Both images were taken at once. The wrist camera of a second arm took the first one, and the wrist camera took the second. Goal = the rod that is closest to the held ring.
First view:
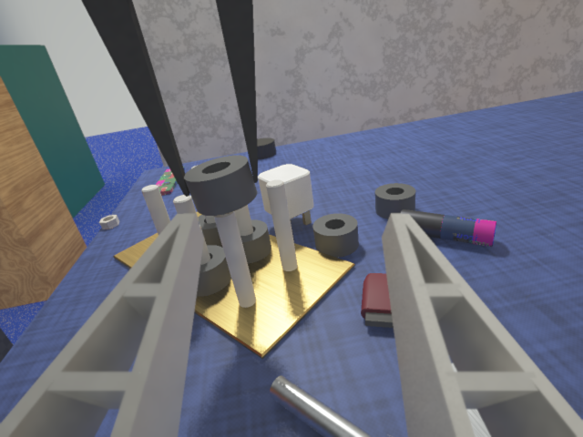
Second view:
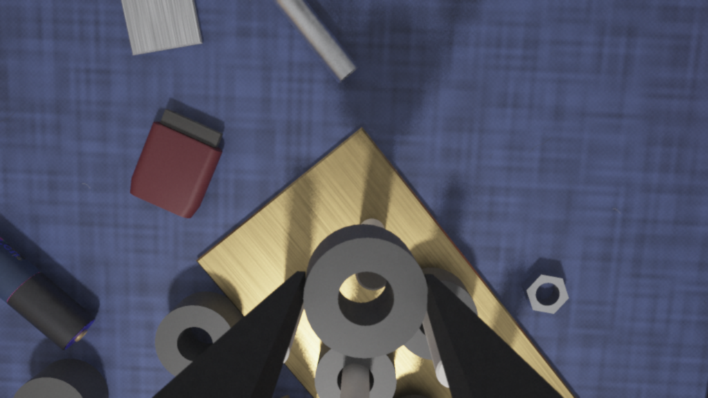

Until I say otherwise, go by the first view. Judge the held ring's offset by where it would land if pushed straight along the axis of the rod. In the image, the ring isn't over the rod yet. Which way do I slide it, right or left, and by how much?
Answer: Left, 4 mm
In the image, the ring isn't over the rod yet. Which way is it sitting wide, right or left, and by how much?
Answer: Right, 4 mm
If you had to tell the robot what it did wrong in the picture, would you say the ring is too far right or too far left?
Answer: I'd say it's too far right.
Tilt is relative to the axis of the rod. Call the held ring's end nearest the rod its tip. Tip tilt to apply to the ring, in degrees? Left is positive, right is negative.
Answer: +4°
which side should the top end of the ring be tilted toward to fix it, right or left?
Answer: right
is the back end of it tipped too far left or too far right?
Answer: left
